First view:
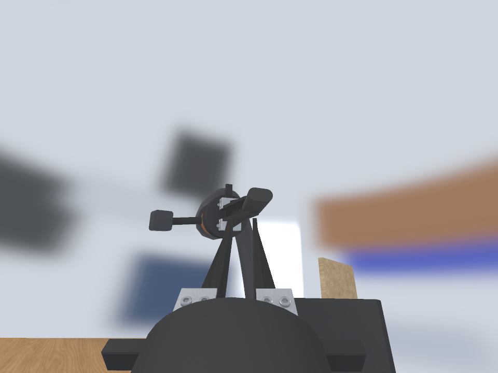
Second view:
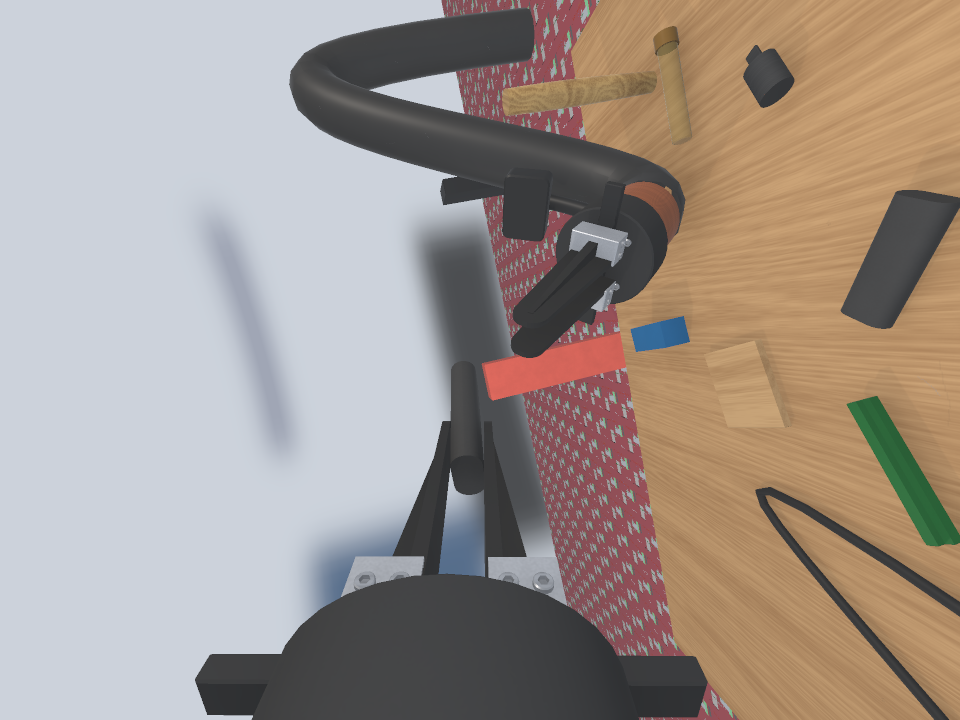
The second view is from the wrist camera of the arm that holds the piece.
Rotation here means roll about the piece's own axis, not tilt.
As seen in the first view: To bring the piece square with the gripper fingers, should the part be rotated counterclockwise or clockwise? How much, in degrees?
6° counterclockwise

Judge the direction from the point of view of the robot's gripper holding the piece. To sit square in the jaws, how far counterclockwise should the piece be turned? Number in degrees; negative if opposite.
-6

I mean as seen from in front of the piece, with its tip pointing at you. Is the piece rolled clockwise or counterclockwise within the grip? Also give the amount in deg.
6° clockwise

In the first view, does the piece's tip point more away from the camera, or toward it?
Toward
